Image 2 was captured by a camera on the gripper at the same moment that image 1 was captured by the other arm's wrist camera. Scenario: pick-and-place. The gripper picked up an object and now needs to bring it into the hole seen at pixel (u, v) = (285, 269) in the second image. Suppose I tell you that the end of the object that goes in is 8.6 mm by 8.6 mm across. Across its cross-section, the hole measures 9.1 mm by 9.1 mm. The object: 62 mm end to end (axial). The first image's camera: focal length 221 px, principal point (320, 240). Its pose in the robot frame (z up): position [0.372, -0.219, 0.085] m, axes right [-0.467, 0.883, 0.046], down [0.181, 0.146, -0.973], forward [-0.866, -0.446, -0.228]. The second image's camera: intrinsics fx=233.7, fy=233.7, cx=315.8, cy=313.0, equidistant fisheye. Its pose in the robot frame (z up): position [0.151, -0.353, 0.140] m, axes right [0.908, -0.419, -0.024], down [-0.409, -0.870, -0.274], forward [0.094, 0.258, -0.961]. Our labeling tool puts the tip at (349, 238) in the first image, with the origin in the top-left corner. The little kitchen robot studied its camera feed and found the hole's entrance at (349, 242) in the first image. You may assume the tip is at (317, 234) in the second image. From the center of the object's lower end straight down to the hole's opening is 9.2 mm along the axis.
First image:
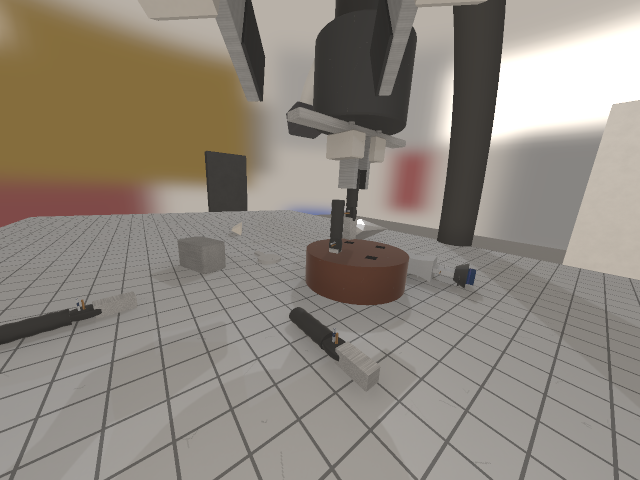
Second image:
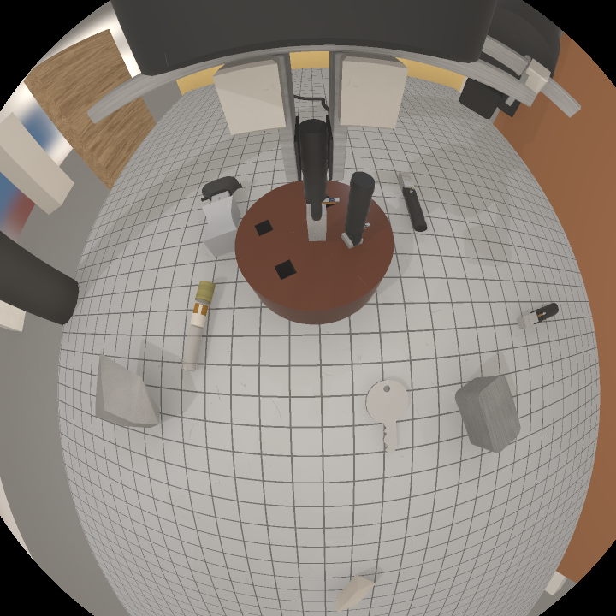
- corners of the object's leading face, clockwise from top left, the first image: (342, 238), (348, 237), (355, 239), (349, 239)
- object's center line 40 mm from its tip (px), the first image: (352, 195)
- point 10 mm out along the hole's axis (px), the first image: (350, 233)
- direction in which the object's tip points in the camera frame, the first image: [-0.05, 0.97, 0.23]
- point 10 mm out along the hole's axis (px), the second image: (282, 260)
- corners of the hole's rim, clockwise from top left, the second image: (274, 266), (289, 259), (296, 272), (281, 280)
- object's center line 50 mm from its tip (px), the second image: (314, 155)
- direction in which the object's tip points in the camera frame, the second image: [0.02, 0.27, 0.96]
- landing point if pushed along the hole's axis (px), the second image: (317, 244)
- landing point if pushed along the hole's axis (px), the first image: (348, 248)
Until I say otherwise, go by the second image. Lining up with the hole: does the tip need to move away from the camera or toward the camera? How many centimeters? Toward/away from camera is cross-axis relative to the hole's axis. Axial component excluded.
toward, 1.3 cm
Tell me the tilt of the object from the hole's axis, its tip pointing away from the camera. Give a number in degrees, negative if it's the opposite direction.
0
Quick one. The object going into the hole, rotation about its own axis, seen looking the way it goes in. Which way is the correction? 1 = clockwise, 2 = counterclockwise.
2
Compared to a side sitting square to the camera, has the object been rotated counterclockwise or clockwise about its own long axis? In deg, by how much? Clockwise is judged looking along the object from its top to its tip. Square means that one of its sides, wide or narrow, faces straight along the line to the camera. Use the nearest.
0°
